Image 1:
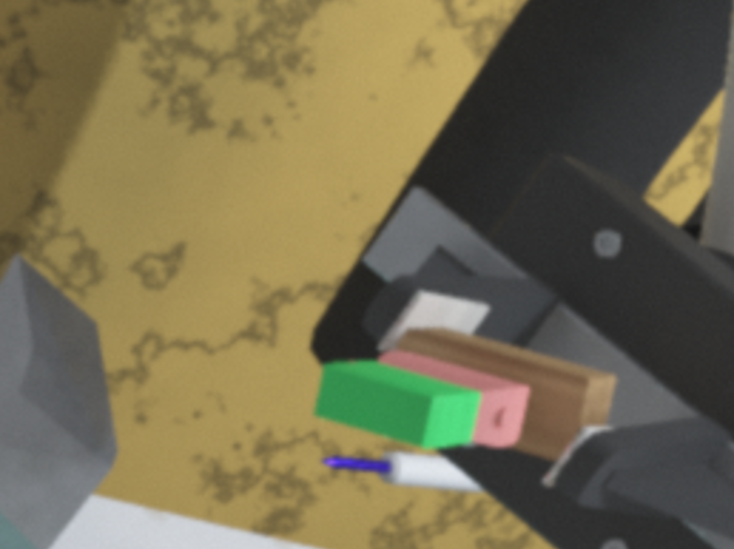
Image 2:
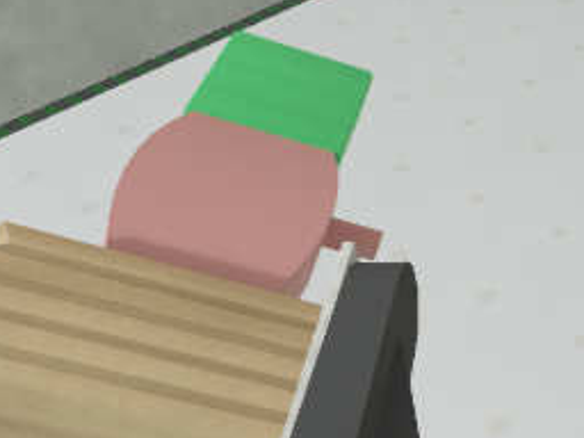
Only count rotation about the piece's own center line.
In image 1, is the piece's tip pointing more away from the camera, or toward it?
toward
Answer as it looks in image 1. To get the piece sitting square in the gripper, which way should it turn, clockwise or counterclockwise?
clockwise
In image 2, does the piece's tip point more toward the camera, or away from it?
away
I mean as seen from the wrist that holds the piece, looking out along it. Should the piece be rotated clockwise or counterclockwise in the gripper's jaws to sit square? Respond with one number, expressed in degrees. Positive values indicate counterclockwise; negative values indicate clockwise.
23
